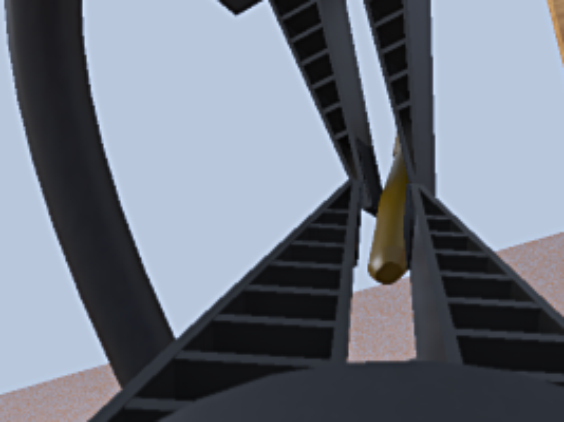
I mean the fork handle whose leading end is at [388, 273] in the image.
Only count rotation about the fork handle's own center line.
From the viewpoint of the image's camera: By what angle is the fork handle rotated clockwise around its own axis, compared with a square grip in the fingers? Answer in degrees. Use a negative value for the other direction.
-26
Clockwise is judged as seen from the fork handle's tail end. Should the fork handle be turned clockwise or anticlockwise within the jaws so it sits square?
anticlockwise
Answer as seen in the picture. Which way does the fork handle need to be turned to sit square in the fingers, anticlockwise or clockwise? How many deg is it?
clockwise, 26°
